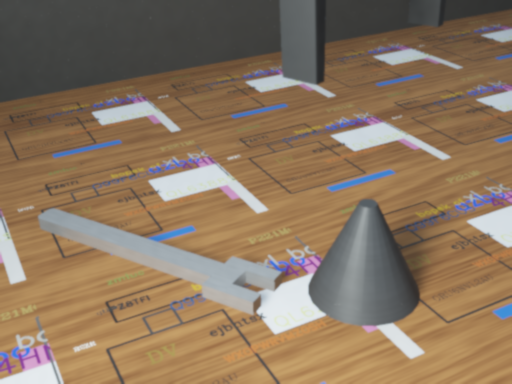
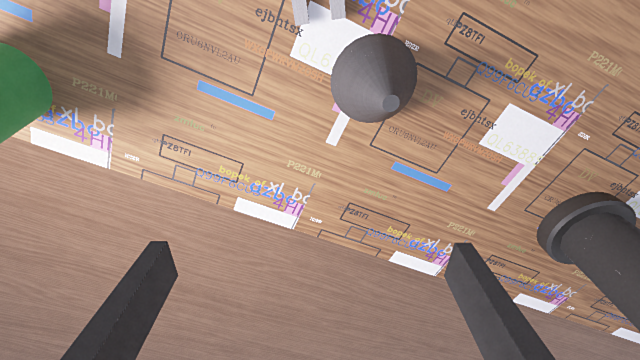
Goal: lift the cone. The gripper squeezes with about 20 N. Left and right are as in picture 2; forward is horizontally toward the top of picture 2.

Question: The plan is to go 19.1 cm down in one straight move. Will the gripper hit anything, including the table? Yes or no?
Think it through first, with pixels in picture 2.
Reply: Path of the gripper's tip: (312, 259) to (313, 107)
Height above the table: 18.2 cm to -0.9 cm
After 14.0 cm, a finger hits the cone at (380, 116).
Answer: Yes
